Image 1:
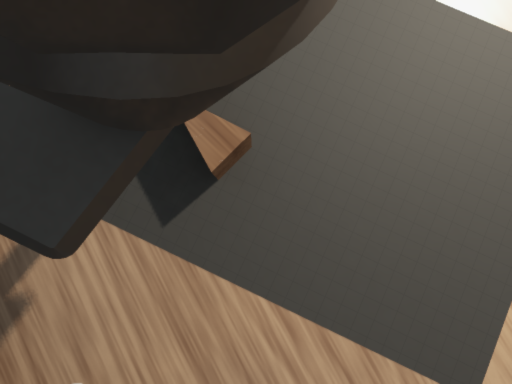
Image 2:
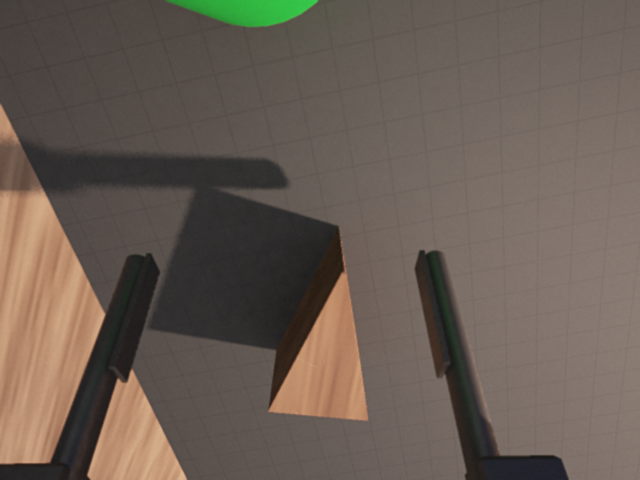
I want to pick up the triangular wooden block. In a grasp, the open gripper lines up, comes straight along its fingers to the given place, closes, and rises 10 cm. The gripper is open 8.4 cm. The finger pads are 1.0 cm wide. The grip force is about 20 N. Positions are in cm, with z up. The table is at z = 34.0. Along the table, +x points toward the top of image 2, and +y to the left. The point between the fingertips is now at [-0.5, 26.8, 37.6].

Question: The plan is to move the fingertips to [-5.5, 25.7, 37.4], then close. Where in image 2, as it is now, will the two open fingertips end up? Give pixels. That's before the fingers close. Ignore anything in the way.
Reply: [209, 378] and [431, 375]

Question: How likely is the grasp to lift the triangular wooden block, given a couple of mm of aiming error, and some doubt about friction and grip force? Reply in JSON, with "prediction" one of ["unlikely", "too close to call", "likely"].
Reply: {"prediction": "likely"}
